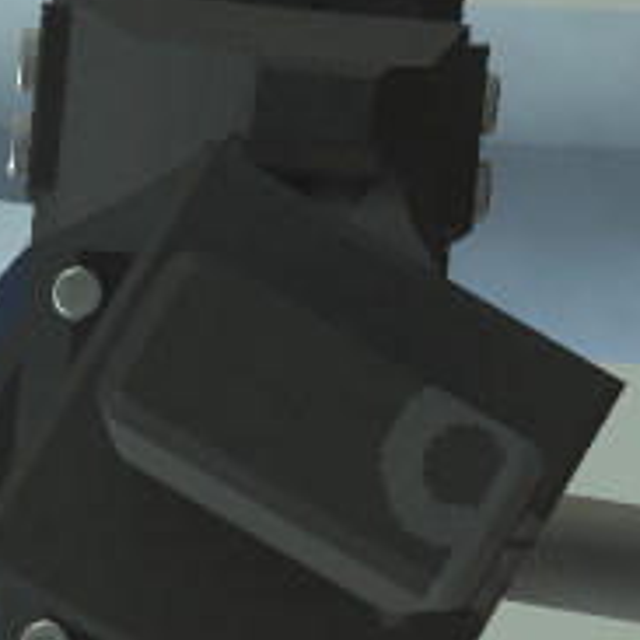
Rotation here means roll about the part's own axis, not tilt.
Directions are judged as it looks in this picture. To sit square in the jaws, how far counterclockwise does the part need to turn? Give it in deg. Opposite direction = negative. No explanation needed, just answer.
25
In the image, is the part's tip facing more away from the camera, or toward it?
toward
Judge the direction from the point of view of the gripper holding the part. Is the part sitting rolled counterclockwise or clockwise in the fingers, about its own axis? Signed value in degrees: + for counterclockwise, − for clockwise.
25
